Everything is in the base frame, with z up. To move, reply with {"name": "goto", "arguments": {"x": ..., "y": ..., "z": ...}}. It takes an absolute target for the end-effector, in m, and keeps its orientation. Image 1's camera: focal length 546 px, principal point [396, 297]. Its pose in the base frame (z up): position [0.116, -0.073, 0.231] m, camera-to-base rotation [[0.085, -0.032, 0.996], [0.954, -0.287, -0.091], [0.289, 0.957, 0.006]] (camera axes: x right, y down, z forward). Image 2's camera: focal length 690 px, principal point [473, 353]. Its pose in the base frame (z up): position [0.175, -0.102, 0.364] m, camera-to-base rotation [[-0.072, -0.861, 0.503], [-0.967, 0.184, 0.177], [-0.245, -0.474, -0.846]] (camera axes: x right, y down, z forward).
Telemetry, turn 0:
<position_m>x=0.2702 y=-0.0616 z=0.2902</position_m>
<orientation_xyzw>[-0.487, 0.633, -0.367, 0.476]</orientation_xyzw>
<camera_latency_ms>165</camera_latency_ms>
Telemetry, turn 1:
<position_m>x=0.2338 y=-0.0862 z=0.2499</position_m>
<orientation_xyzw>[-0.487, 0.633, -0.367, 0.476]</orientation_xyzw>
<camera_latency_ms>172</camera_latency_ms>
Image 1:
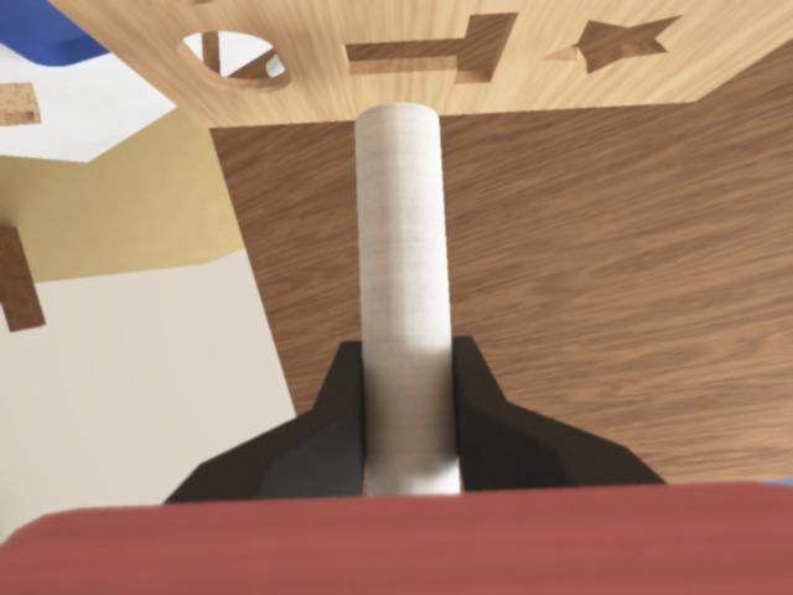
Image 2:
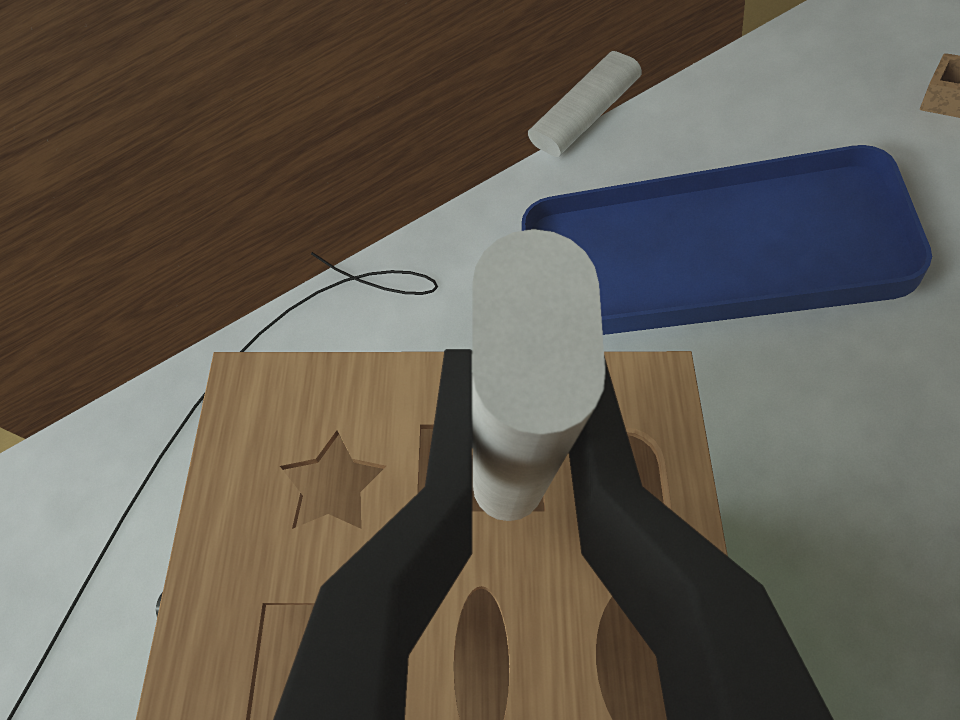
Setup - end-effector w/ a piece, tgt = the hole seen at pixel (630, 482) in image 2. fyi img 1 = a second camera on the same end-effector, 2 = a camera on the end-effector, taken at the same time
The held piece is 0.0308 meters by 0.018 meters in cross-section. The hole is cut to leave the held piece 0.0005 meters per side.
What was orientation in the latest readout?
[-0.487, 0.633, -0.367, 0.476]
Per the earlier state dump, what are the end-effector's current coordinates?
x=0.2338 y=-0.0862 z=0.2499
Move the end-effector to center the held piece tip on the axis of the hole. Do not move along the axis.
{"name": "goto", "arguments": {"x": 0.2312, "y": -0.1204, "z": 0.2414}}
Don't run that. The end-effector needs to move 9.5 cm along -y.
{"name": "goto", "arguments": {"x": 0.2338, "y": -0.1812, "z": 0.2499}}
